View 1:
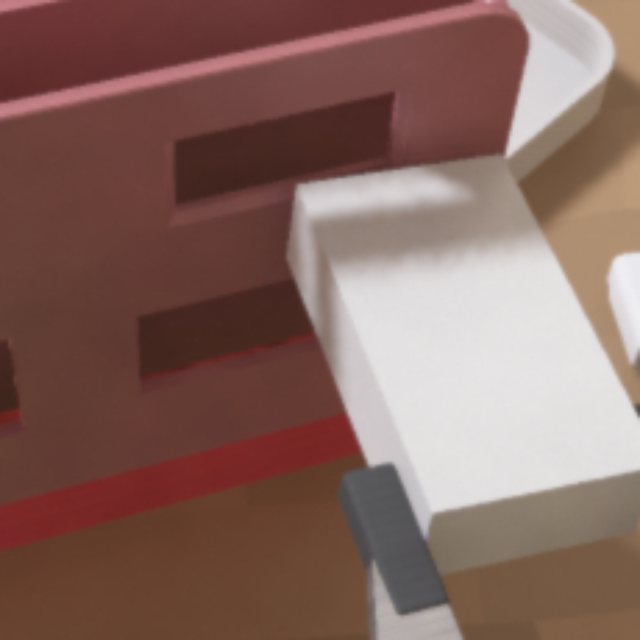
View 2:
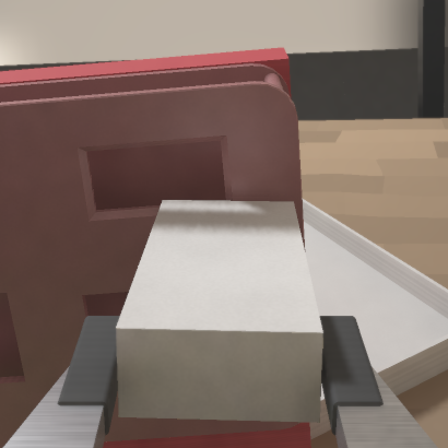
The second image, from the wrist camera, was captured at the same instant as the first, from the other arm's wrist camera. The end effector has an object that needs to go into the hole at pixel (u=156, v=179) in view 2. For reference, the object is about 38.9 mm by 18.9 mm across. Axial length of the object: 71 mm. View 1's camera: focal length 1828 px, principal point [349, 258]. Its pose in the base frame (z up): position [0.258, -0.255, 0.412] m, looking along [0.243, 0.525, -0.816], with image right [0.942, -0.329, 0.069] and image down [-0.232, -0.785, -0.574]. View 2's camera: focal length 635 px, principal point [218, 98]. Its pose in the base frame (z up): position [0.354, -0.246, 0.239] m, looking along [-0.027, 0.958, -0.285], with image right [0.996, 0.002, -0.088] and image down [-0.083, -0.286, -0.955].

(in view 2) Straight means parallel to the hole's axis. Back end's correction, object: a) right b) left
a

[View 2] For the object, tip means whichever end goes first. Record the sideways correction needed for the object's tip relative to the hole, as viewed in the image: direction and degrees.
Left, 3°

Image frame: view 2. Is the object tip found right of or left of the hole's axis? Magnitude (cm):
right, 2.26 cm

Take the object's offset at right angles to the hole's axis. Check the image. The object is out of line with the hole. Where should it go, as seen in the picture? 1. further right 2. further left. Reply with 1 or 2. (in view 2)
2

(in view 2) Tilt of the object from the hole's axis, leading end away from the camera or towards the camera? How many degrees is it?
away, 6°

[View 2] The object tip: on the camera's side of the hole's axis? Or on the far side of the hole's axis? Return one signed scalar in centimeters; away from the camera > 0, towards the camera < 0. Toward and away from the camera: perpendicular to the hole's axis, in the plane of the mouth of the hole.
1.34

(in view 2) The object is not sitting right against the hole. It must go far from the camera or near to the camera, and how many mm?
Near to the camera, by 13.4 mm.

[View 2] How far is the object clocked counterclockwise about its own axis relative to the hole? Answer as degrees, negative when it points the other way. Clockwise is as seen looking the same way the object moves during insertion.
-5

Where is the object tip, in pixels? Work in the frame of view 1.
[393, 205]

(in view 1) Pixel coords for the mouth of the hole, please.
[288, 158]

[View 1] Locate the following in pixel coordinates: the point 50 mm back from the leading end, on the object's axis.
[491, 420]

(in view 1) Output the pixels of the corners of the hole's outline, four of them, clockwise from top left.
[176, 147], [402, 96], [392, 168], [177, 219]

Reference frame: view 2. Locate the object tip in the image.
[227, 230]

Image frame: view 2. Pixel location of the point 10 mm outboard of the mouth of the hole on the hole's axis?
[153, 193]

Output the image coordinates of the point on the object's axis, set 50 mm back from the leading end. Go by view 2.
[222, 318]

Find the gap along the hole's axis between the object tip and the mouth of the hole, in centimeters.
0.28 cm

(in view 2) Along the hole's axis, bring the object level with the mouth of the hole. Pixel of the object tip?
[227, 226]

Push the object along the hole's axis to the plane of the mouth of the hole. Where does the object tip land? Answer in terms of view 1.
[387, 193]
